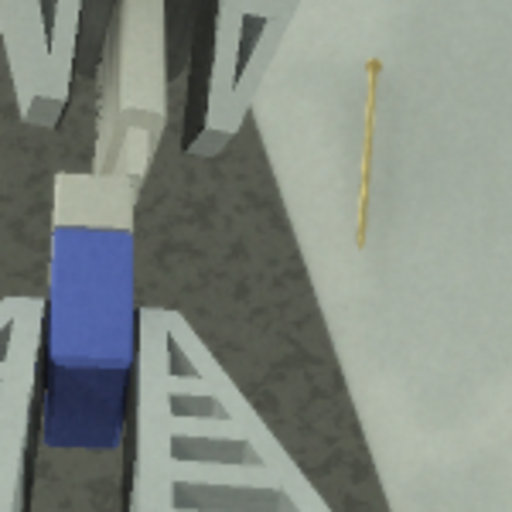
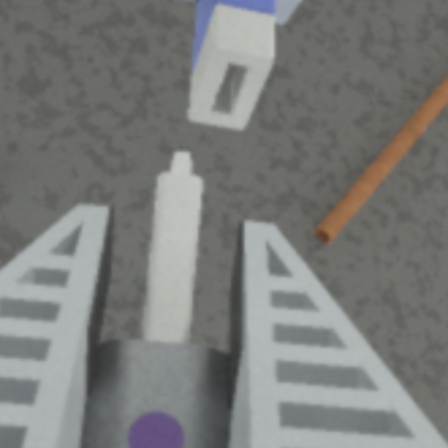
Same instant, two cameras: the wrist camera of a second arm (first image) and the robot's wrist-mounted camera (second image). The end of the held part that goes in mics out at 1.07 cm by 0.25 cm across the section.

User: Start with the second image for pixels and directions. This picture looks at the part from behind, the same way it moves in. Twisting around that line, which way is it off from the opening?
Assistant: Counterclockwise.
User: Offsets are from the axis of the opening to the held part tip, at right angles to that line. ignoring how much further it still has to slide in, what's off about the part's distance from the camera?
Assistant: it's too far
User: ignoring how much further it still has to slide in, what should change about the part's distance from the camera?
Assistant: make it closer
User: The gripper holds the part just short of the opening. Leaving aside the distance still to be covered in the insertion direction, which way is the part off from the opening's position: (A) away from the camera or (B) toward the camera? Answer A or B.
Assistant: A
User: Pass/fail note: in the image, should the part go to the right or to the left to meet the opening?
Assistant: To the right
